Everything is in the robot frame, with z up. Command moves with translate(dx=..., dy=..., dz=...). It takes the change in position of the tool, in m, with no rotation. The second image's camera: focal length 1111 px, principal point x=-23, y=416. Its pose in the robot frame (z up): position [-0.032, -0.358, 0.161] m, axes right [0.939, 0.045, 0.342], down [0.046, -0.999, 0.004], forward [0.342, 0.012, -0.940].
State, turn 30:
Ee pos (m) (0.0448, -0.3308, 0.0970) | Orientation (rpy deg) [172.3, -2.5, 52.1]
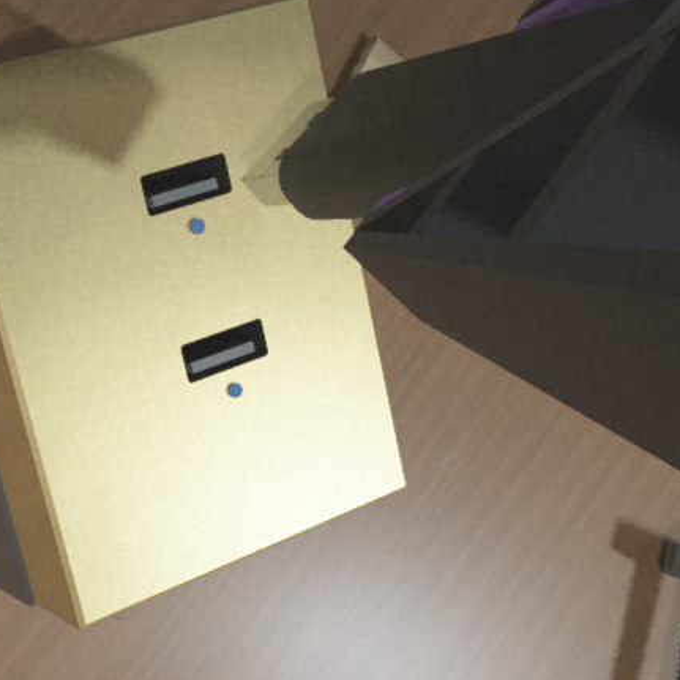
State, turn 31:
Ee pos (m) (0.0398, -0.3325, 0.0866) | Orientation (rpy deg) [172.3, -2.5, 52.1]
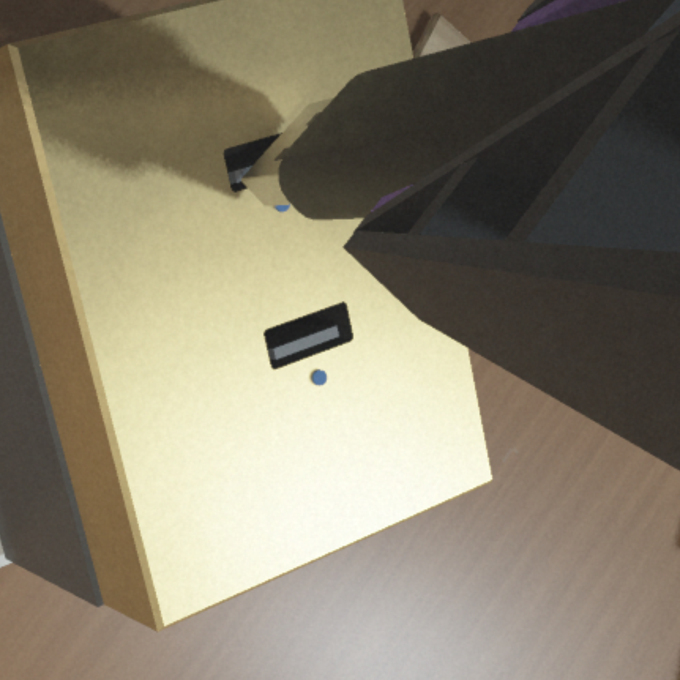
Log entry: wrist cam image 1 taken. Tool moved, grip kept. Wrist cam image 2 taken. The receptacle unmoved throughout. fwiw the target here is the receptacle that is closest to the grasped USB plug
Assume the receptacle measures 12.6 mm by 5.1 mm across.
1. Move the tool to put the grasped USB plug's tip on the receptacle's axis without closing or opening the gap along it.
translate(dx=0.0000, dy=0.0000, dz=0.0000)
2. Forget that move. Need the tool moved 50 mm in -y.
translate(dx=0.0000, dy=-0.0500, dz=0.0000)
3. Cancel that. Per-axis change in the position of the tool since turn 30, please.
(-0.0050, -0.0017, -0.0104)
